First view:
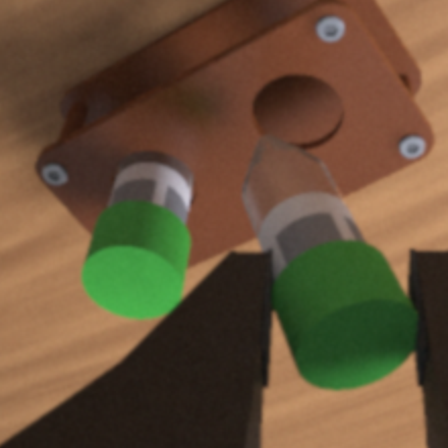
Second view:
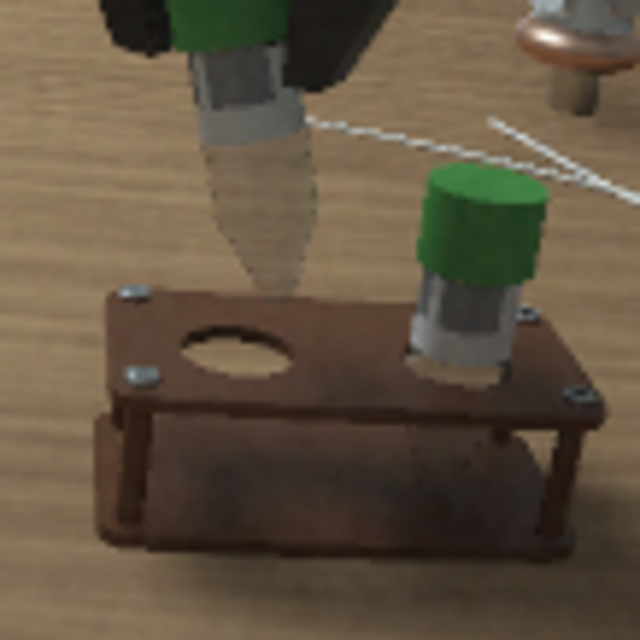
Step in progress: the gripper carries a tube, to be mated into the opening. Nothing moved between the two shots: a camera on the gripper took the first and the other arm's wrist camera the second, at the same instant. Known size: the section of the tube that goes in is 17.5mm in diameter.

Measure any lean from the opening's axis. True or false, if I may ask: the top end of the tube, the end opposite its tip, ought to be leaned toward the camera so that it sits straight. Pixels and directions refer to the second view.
True

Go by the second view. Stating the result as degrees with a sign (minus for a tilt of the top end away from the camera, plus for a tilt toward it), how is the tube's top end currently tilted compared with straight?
-6.0°

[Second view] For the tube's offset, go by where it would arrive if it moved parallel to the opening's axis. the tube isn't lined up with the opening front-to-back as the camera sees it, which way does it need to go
back, away from the camera

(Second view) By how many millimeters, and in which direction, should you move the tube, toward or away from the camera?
2.0 mm away from the camera

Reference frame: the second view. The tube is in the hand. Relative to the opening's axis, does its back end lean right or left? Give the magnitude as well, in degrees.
15.2° left

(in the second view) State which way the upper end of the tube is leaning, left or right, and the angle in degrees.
Left, 15.2 degrees

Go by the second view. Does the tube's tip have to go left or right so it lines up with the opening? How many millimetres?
6.1 mm left
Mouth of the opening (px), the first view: (297, 113)
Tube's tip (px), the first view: (266, 143)
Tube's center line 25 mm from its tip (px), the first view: (299, 216)
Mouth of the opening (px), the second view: (238, 349)
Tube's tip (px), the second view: (280, 302)
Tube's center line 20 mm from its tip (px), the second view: (263, 187)
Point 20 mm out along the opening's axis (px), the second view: (251, 242)
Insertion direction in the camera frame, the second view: [-0.07, 0.95, 0.31]
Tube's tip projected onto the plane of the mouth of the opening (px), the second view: (273, 359)
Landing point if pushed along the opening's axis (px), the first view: (268, 115)

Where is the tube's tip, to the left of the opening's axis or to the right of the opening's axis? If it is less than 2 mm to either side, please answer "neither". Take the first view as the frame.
Left

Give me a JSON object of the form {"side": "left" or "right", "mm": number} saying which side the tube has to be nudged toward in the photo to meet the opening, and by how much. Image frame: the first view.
{"side": "right", "mm": 6.4}
